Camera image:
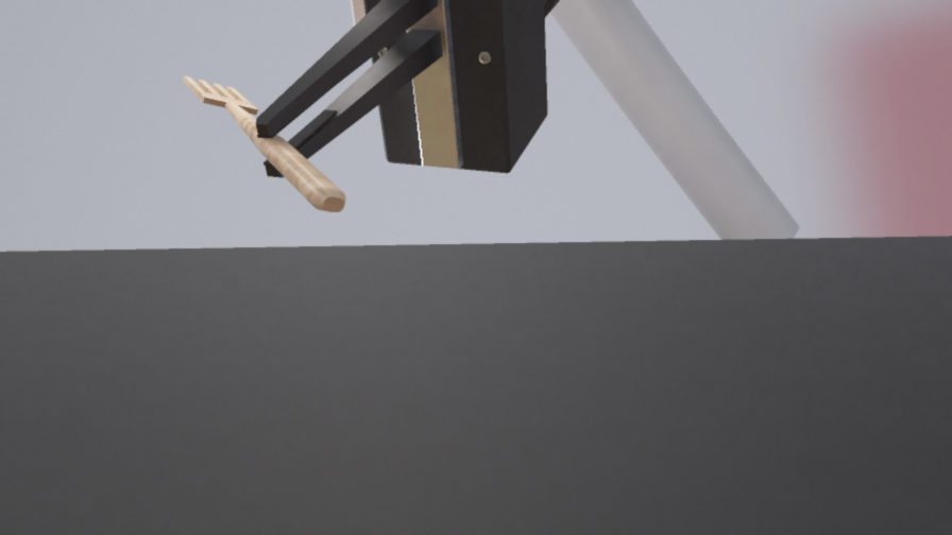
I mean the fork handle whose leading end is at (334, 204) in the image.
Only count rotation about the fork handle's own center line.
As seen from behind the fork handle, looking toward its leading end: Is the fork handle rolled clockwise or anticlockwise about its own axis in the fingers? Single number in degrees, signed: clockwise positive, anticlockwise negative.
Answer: -27
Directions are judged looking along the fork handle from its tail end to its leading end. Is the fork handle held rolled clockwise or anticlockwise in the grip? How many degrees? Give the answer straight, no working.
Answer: Anticlockwise, 27°
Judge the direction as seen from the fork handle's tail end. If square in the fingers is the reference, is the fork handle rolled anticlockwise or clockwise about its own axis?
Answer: Anticlockwise
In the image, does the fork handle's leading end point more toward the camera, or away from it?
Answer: Toward
